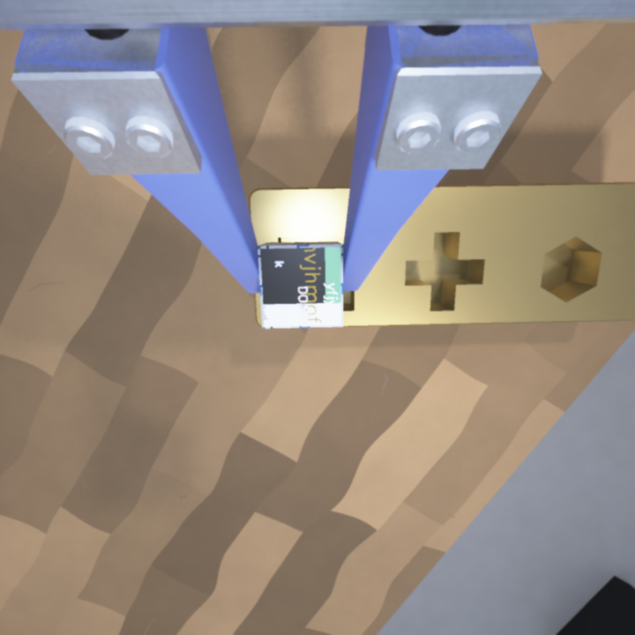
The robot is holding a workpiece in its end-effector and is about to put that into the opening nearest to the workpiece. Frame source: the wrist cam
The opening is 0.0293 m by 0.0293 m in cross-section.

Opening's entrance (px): (317,275)
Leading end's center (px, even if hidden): (303,276)
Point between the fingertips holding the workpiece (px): (303,287)
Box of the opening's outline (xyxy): [277, 235, 354, 312]
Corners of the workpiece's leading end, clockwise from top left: (269,244), (335,243), (335,307), (272,308)
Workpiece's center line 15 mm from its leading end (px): (302,282)
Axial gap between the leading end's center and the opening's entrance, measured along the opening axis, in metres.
Unclear from nearly end-on: probably 0.0000 to 0.0140 m. A side view would help.
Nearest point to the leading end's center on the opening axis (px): (317,275)
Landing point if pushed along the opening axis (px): (303,276)
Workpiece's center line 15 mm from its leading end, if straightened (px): (302,282)
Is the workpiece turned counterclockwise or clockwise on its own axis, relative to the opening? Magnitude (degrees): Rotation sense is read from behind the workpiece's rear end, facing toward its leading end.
0 degrees
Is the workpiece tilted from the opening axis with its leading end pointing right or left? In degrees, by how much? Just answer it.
0 degrees
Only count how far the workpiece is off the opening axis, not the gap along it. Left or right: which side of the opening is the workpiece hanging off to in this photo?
left
